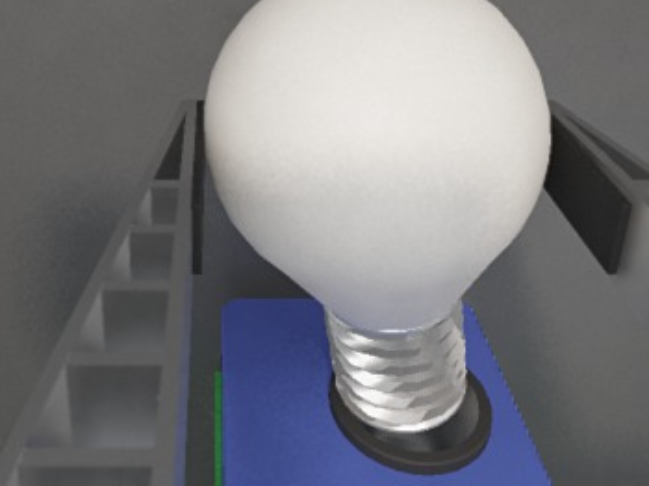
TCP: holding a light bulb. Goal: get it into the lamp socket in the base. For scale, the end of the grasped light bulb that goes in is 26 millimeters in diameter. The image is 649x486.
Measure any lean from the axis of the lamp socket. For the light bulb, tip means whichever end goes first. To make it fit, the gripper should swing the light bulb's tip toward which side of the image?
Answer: Left
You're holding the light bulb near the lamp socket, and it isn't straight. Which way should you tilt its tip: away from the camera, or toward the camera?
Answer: toward
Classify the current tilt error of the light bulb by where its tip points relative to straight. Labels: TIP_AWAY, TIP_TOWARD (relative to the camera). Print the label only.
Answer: TIP_AWAY
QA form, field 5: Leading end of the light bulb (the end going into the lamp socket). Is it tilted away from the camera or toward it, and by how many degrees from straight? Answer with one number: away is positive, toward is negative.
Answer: 5°
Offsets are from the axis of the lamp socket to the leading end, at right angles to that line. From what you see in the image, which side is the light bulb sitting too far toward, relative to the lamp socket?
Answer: The left
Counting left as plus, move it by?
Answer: -2.0 mm
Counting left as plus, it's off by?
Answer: 2.0 mm
